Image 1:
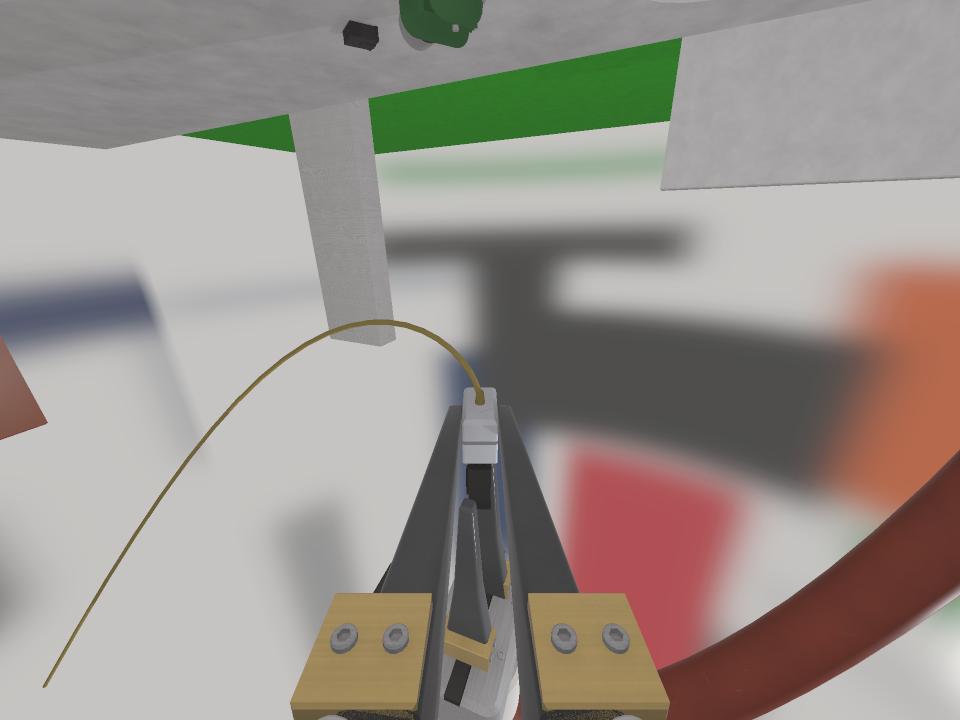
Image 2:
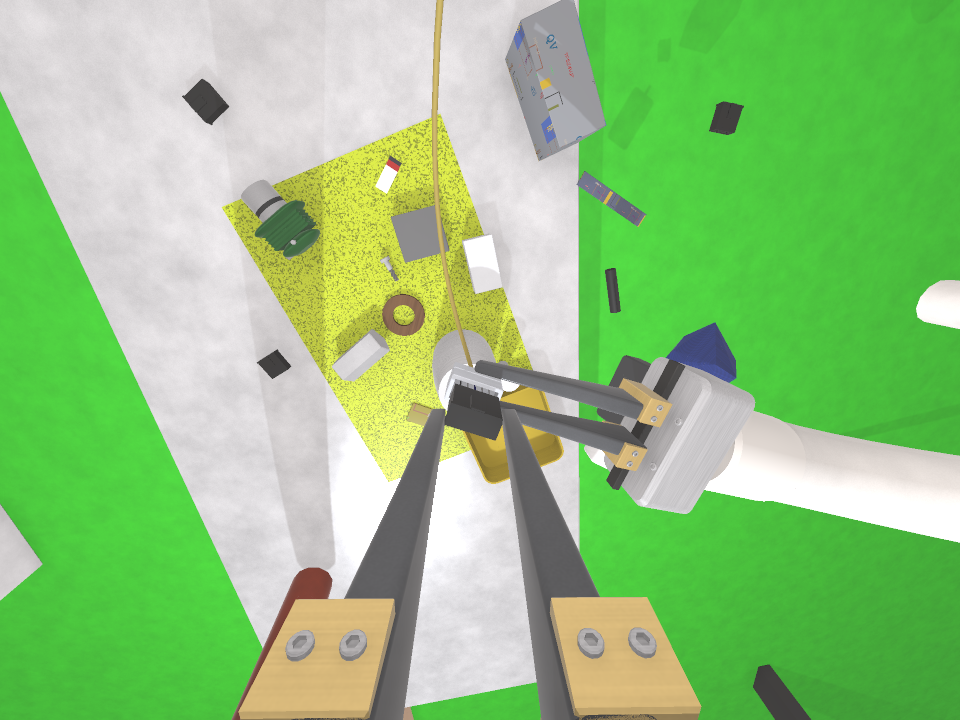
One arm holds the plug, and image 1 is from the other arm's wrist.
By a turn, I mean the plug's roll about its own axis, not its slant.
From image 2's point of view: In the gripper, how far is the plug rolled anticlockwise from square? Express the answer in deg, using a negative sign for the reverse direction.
-19
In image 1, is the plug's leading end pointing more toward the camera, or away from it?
toward
